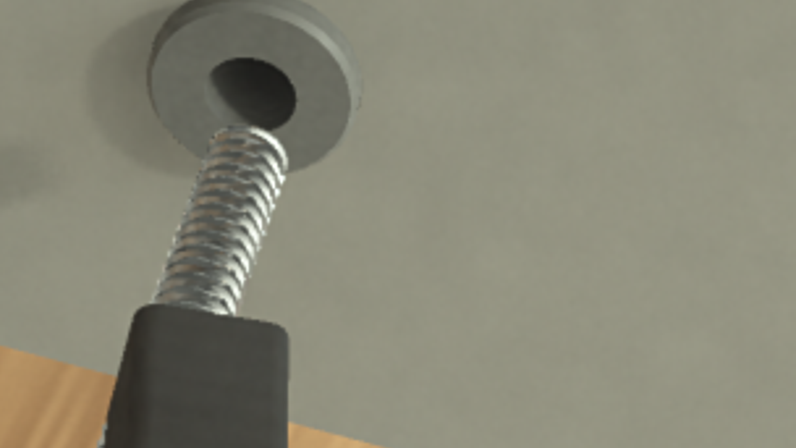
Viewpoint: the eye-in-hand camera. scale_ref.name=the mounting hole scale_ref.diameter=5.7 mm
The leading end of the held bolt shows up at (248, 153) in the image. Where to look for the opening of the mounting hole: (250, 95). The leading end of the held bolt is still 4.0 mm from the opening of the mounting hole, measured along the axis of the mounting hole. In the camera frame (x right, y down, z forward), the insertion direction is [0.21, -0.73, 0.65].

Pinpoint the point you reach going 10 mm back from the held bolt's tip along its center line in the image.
(208, 269)
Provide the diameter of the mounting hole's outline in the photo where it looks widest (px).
93 px
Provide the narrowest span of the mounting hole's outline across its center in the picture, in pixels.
73 px
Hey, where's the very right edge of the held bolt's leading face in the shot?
(287, 166)
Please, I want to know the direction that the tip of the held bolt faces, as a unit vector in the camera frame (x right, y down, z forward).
[0.26, -0.75, 0.61]
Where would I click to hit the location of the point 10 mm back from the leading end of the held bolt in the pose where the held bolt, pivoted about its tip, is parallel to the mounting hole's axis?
(217, 266)
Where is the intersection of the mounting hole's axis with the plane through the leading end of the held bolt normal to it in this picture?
(238, 137)
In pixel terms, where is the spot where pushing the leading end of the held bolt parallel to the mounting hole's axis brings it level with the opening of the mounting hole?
(260, 112)
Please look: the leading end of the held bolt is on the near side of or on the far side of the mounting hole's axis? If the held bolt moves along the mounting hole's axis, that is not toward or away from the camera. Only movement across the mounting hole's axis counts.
Far side
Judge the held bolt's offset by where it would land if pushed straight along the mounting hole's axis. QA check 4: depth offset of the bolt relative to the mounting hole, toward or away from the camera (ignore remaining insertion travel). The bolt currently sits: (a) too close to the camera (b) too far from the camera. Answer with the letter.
b
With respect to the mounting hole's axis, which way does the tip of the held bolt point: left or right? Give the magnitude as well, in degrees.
Right, 3°
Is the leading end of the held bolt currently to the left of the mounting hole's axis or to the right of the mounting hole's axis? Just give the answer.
Right
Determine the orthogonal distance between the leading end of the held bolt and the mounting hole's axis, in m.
0.0013 m
